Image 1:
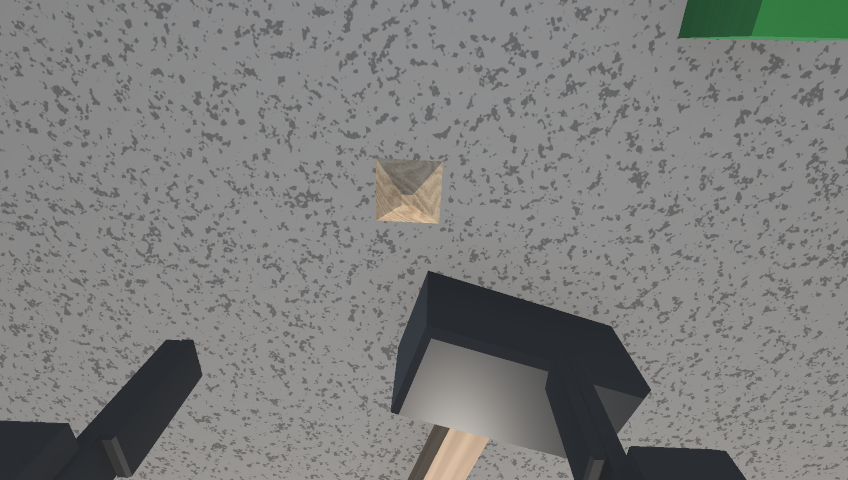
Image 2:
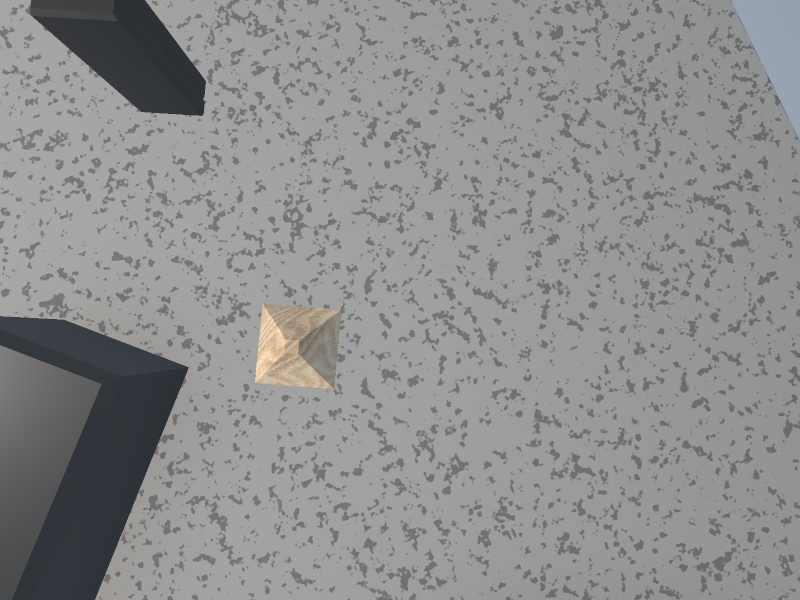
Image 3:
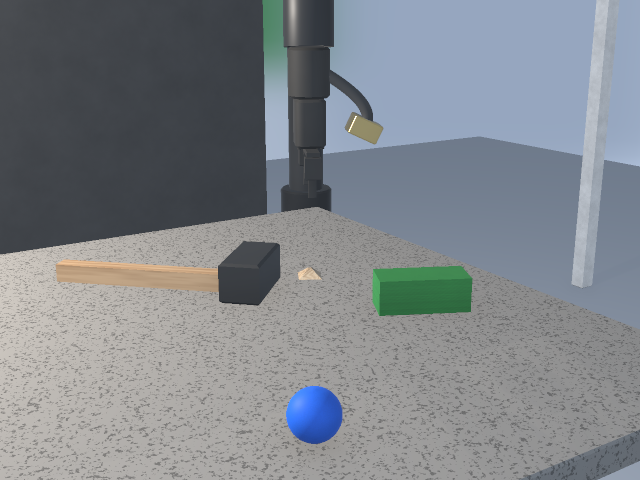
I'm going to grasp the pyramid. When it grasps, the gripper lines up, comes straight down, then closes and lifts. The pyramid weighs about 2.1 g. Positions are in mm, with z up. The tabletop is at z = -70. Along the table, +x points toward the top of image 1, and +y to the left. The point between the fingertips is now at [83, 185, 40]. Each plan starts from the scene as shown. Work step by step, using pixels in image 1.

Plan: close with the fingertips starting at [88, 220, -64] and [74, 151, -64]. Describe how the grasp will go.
Open fingertips: [323, 182] and [483, 215]
Their height above the table: 6 mm
Way in: clear.
The fingers overlap it by 4 mm from their tips.
They meet a corner or a slope.
That's too steep for friction to hold.
Answer: It slips out of the fingers as they lift.

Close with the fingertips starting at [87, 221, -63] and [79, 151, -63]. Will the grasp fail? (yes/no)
Open fingertips: [320, 186] and [485, 204]
Their height above the table: 7 mm
Way in: clear.
The fingers overlap it by 3 mm from their tips.
They meet a corner or a slope.
That's too steep for friction to hold.
Answer: yes
